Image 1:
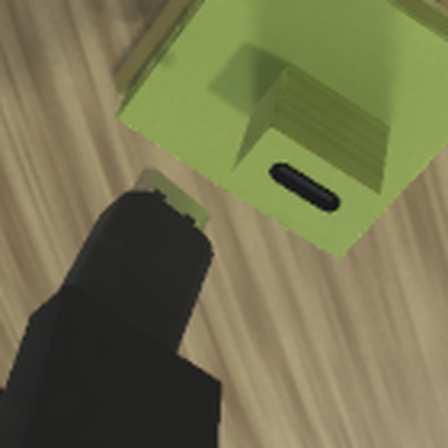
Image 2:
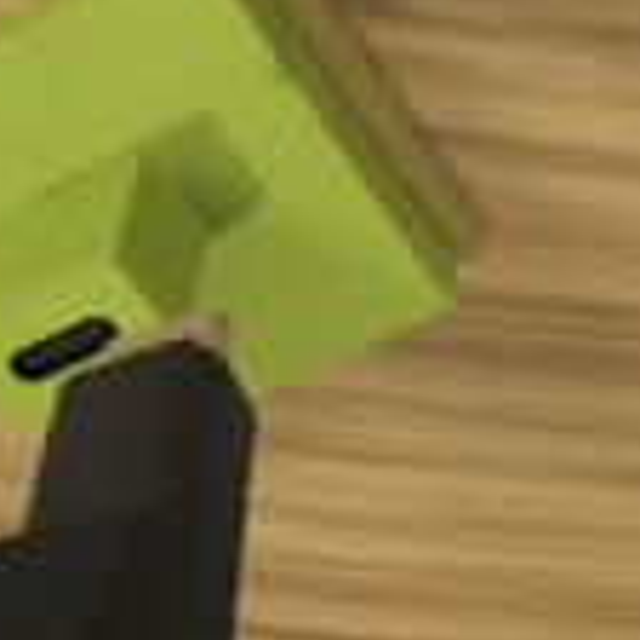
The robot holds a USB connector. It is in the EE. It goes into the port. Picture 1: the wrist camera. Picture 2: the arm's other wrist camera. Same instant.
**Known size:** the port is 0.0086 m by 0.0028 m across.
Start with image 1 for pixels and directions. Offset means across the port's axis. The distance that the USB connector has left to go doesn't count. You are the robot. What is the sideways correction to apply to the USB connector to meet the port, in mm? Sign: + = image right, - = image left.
+12.2 mm
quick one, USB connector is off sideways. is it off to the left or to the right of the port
to the left
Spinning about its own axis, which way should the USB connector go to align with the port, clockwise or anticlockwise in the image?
It should go anticlockwise.
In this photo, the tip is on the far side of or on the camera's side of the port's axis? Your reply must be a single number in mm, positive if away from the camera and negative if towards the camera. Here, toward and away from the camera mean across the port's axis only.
-1.2
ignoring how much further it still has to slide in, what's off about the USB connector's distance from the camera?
it's too close
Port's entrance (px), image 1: [305, 187]
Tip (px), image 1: [175, 195]
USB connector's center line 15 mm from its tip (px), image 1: [133, 286]
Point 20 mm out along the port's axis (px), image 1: [276, 306]
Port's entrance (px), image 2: [63, 350]
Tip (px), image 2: [170, 337]
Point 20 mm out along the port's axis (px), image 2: [5, 545]
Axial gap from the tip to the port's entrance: 10.1 mm
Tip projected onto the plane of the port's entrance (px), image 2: [190, 248]
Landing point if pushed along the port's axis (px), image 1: [196, 143]
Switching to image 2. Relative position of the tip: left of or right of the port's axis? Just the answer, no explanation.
Right
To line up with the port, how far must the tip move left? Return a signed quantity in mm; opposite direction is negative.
6.1
